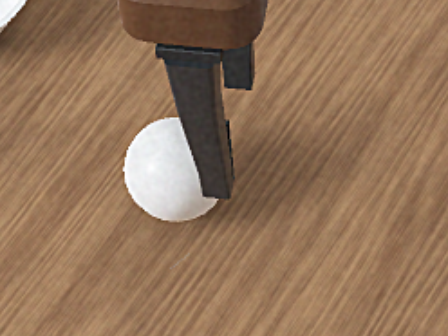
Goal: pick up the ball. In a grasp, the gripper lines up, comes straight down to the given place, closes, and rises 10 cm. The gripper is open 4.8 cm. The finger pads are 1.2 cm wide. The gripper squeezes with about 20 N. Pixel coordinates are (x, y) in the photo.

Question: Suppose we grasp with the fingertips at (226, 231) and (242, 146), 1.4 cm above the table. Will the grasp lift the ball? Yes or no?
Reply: No
